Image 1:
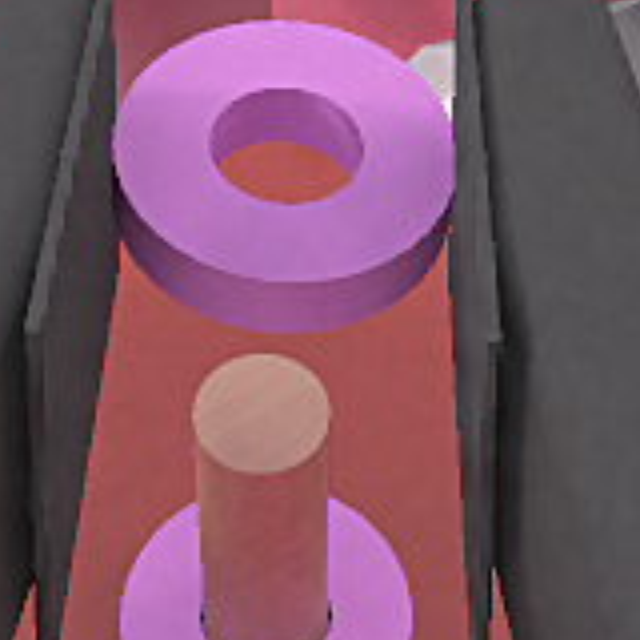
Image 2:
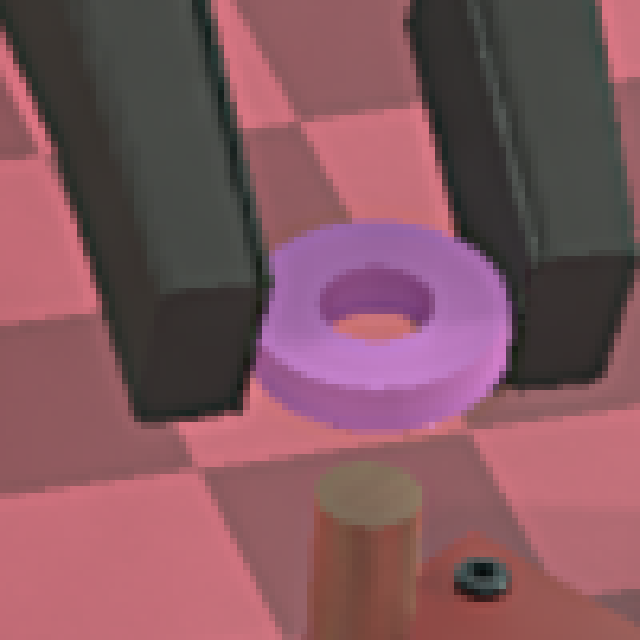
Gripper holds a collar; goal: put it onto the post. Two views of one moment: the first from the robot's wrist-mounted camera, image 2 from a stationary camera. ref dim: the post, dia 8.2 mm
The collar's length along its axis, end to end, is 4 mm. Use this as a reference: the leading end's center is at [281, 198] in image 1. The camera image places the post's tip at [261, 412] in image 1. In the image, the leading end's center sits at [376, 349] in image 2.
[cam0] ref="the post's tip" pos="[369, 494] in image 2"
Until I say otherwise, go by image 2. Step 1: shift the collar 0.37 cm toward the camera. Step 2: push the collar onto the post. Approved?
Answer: No. That move goes the wrong way. Swing the collar's rear end 3 deg right and 5 deg away from the camera, pivoting on its leading end. Move the collar 0.37 cm away from the camera. Then guide it straight on.
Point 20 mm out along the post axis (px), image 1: [256, 204]
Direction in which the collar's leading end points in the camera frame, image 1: [-0.07, 0.79, 0.61]
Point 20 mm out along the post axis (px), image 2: [384, 277]
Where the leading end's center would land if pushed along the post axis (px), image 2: [363, 523]
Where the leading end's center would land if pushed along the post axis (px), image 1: [283, 363]
